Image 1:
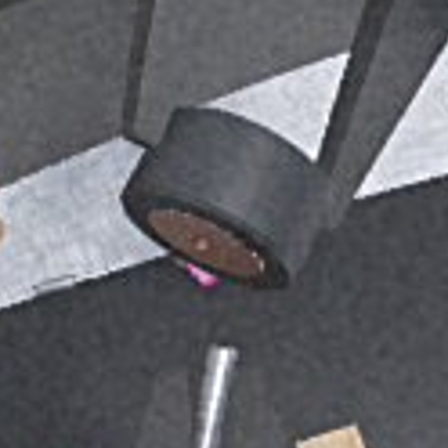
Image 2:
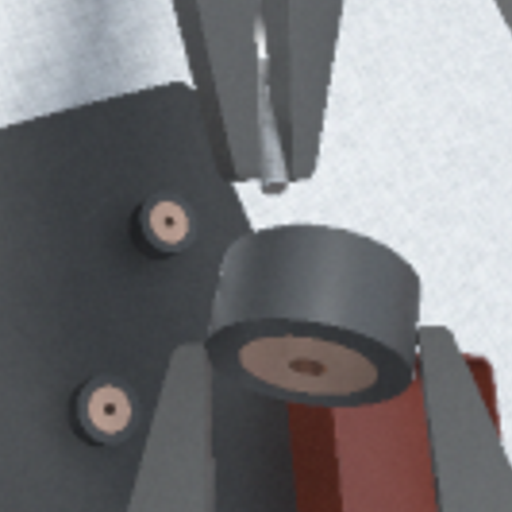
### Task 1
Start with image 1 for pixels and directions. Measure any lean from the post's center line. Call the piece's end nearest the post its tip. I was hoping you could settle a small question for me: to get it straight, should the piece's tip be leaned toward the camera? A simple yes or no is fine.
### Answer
No
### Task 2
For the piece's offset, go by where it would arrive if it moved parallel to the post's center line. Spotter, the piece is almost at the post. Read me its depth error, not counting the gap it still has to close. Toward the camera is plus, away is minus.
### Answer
-1.4 mm
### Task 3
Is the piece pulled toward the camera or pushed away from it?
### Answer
pushed
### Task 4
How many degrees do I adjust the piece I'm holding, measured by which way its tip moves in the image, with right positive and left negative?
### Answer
14°
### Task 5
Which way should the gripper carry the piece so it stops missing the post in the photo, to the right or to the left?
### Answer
It should carry it to the right.
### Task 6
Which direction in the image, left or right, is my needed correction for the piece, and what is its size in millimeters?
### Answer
Right, 5.8 mm
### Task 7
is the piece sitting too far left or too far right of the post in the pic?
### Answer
too far left
